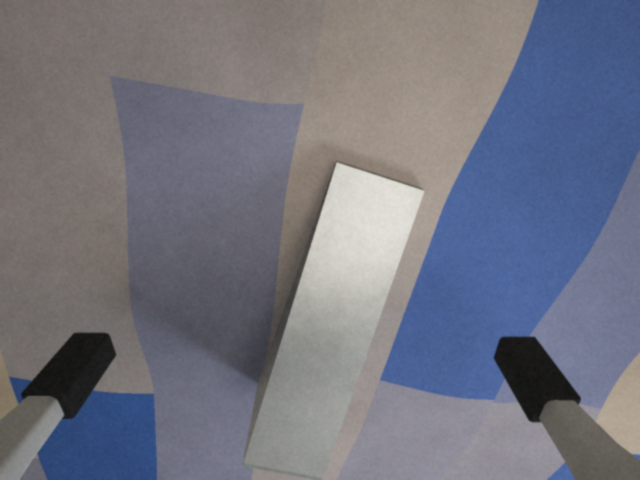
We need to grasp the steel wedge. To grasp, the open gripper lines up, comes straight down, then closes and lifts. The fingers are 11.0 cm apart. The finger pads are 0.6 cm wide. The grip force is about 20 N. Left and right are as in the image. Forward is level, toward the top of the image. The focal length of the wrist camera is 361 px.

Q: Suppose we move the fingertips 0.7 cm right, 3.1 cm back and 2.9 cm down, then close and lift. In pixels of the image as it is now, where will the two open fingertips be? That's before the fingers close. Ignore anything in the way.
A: [188, 351] and [464, 353]

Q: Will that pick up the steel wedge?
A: Yes
